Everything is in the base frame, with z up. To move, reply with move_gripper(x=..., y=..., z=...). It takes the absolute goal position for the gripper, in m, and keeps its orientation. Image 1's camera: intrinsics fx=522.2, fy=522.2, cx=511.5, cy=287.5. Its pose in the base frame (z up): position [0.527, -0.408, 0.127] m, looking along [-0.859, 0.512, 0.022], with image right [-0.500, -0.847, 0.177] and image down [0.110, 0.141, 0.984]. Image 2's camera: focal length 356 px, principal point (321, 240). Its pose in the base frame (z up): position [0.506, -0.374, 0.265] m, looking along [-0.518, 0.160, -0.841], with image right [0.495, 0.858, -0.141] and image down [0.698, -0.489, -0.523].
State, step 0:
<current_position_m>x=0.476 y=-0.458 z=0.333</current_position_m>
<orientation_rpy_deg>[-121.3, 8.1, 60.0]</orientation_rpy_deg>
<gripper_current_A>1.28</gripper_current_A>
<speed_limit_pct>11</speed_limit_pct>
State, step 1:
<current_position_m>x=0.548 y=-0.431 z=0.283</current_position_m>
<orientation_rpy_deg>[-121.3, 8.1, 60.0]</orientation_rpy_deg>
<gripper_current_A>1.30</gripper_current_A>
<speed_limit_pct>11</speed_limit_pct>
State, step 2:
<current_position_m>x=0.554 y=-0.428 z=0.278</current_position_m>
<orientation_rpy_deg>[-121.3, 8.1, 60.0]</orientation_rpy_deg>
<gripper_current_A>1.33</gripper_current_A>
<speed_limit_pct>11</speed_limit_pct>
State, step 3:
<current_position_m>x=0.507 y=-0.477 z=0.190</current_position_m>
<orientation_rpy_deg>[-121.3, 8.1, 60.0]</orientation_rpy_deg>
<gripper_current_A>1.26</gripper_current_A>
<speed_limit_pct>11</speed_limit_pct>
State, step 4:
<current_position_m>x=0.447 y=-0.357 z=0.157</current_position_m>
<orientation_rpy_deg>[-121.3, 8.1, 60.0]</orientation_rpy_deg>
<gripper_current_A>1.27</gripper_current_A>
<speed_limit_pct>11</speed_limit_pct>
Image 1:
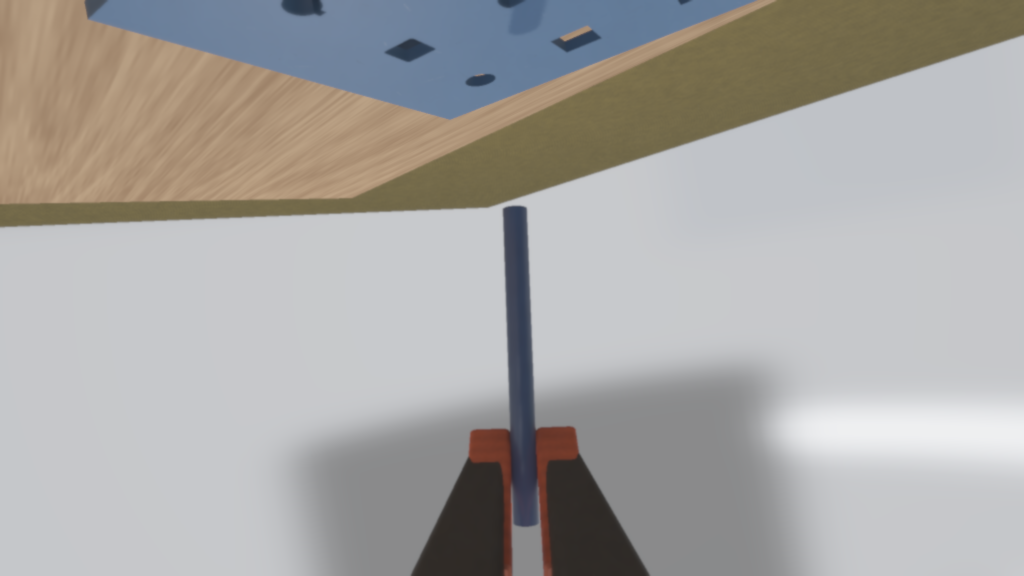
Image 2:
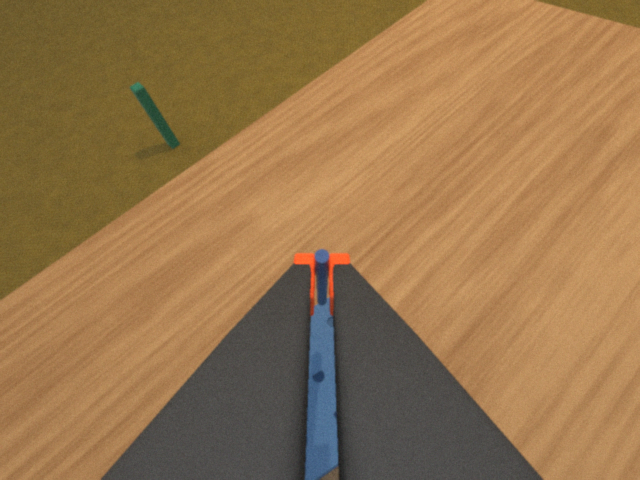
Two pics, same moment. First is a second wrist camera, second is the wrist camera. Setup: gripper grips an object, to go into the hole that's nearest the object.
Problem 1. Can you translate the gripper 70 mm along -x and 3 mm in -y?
move_gripper(x=0.377, y=-0.360, z=0.157)
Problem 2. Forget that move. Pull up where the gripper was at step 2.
x=0.554 y=-0.428 z=0.278
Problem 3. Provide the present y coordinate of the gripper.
-0.357
